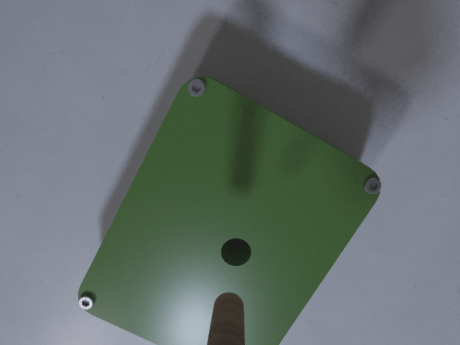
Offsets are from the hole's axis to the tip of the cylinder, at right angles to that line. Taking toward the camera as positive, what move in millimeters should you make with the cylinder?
1 mm
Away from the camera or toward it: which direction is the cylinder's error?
Away from the camera.
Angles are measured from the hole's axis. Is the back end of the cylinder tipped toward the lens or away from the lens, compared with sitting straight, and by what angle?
Toward the lens, 12°
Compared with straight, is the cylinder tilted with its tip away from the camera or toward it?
It's tilted with its tip away from the camera.
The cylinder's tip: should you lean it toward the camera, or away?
toward
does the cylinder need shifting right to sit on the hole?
yes
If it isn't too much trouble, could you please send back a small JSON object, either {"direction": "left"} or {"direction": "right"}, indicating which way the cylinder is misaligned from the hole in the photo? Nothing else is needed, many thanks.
{"direction": "left"}
